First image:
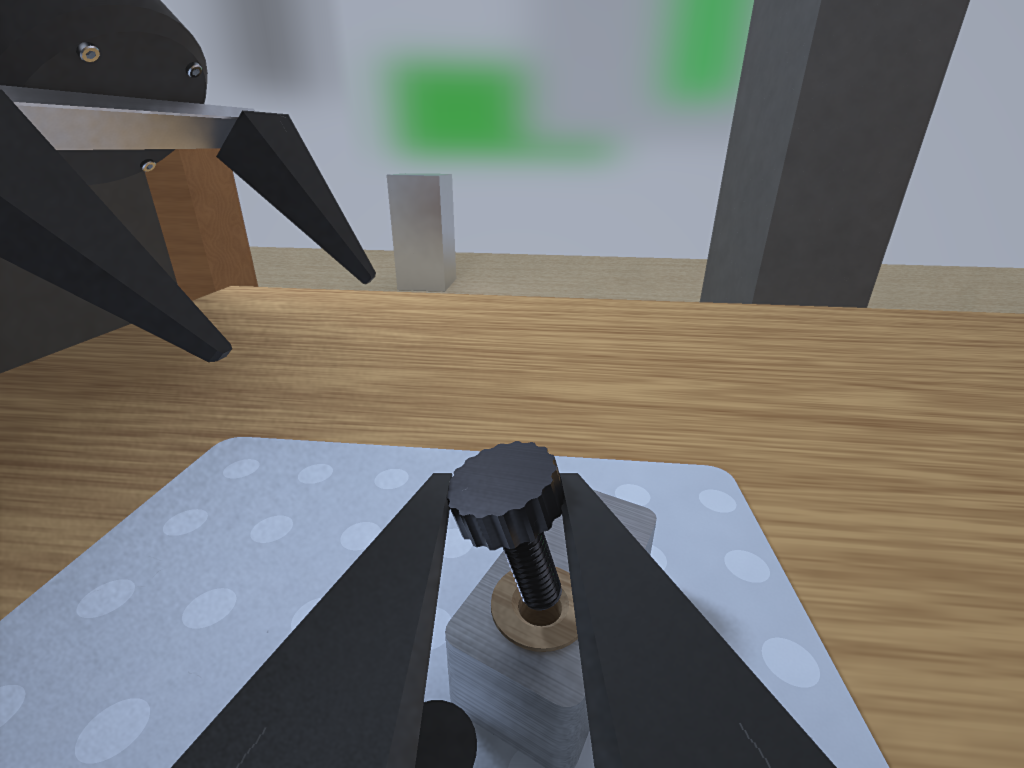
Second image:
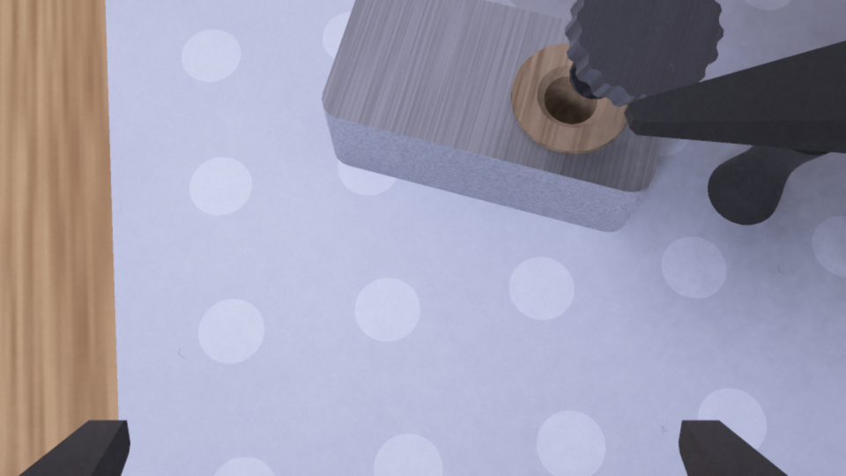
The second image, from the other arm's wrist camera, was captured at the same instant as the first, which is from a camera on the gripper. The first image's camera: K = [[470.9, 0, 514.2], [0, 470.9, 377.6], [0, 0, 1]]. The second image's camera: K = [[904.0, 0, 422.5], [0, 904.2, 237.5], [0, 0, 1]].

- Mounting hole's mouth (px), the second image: (572,96)
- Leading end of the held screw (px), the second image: (593,75)
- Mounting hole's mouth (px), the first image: (540,601)
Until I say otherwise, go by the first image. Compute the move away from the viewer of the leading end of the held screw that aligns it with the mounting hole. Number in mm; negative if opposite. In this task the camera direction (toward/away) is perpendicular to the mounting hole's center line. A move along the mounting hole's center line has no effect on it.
+4
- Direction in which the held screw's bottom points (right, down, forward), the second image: [-0.07, 0.05, 1.00]
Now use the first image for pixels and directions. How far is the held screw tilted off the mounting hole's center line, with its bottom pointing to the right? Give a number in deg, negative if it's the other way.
+16
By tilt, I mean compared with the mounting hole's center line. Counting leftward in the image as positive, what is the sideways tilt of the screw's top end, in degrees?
16°
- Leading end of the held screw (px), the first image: (542,593)
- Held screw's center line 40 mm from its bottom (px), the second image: (645,29)
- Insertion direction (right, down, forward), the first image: [-0.01, 0.91, 0.42]
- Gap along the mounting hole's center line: 8 mm
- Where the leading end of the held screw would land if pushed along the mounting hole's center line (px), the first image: (541,613)
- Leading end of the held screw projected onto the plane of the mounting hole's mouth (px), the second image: (587,92)
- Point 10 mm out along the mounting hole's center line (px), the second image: (578,76)
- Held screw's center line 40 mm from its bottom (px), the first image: (503,485)
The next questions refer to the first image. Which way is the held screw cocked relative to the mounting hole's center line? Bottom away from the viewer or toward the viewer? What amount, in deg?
Away, 2°
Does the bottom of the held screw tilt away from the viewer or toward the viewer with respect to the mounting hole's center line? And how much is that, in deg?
Away, 2°
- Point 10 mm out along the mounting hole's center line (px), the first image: (541,577)
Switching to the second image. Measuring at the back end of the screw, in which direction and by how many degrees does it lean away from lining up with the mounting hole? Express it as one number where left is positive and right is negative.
-9°
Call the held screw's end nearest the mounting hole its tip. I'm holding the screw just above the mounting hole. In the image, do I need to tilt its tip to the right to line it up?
Yes
